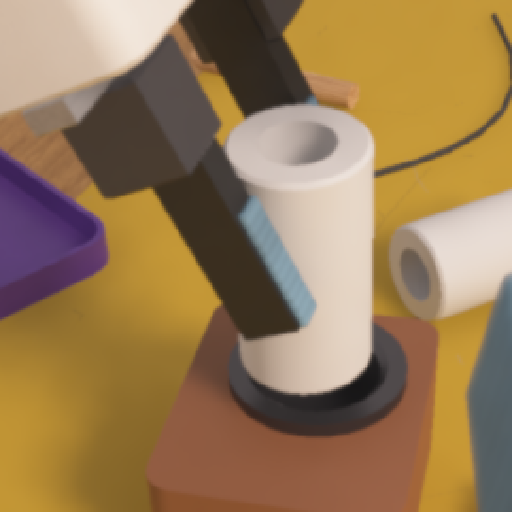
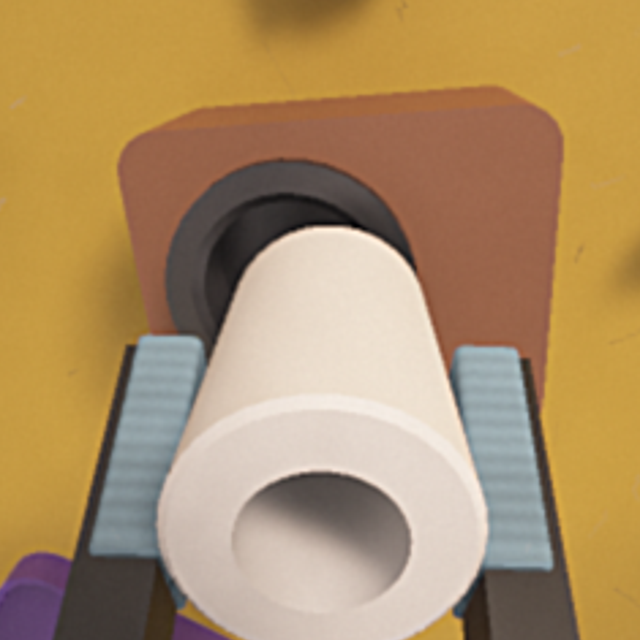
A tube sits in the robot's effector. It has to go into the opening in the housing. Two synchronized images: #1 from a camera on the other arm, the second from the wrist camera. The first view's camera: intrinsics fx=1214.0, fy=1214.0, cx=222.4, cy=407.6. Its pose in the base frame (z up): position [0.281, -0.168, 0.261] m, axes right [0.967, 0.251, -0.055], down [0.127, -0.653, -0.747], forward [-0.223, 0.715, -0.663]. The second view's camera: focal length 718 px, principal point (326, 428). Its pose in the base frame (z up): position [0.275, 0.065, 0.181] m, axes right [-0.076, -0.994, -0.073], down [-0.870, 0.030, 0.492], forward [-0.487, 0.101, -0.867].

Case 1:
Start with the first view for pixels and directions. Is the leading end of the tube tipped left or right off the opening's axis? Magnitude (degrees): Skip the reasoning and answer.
1° right
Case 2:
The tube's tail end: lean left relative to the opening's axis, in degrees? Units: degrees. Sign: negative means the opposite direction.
1
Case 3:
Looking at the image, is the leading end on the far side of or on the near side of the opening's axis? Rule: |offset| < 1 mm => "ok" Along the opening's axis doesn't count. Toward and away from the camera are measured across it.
Near side
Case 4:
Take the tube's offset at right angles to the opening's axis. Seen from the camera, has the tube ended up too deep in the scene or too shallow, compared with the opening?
Too shallow
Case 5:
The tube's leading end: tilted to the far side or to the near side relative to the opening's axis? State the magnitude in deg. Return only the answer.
3° to the far side
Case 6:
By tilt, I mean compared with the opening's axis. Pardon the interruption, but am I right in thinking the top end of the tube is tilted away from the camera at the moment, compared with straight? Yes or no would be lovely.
No
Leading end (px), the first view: (305, 348)
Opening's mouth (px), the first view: (317, 364)
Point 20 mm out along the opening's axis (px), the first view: (317, 306)
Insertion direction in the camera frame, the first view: [0.05, 0.75, 0.66]
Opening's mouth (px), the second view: (290, 295)
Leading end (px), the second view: (329, 323)
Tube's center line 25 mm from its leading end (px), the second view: (327, 384)
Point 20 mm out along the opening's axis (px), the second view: (276, 333)
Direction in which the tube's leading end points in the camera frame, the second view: [0.02, -0.50, 0.87]
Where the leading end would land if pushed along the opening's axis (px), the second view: (333, 300)
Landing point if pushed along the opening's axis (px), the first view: (306, 383)
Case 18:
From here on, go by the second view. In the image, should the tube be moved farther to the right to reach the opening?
No
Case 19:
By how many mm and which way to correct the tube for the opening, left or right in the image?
8.4 mm left
